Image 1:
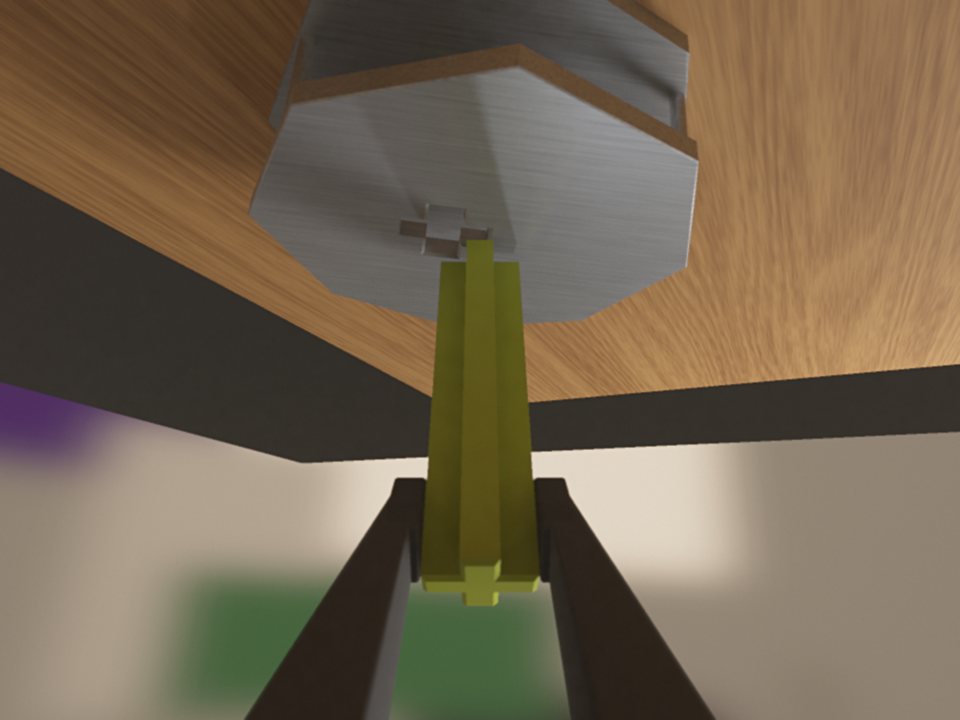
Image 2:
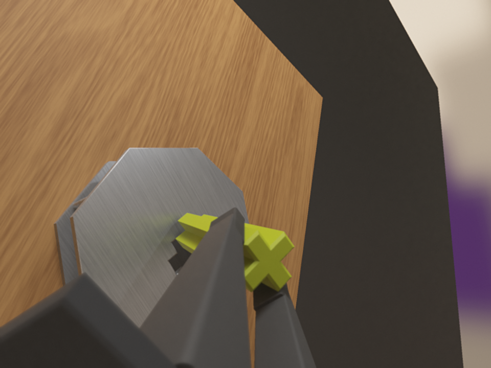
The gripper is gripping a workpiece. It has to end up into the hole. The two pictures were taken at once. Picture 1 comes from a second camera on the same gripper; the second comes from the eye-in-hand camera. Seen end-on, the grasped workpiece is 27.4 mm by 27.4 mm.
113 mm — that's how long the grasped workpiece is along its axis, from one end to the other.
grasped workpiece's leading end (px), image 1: [480, 268]
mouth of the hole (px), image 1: [443, 233]
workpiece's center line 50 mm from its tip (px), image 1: [480, 377]
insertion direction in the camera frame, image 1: [0.06, -0.94, 0.35]
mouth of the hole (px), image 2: [188, 254]
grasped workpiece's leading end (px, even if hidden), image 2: [193, 230]
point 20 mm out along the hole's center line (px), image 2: [203, 254]
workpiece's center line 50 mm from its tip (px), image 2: [216, 240]
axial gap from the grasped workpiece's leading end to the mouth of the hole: 6.2 mm
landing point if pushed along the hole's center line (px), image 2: [188, 231]
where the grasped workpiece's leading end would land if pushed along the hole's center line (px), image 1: [480, 253]

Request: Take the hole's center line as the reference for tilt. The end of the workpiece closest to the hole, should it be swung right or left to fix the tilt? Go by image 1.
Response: It should be swung right.

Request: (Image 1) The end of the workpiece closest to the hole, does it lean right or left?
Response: It leans left.

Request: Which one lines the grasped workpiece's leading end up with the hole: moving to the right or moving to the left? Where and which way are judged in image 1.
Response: left

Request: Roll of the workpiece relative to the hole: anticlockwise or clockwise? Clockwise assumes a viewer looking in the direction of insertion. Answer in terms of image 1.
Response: anticlockwise

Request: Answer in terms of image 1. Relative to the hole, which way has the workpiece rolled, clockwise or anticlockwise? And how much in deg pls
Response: anticlockwise, 8°

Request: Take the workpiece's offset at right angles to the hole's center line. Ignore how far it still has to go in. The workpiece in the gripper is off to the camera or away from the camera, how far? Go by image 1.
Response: Away from the camera, 11.3 mm.

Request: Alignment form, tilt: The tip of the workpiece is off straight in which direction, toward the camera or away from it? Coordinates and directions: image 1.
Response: The tip is off straight by 21° away from the camera.

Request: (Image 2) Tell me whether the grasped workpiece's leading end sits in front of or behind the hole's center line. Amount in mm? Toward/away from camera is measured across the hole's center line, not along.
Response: behind, 1.7 mm

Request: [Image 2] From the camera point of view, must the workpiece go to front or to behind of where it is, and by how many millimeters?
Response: To front, 1.7 mm
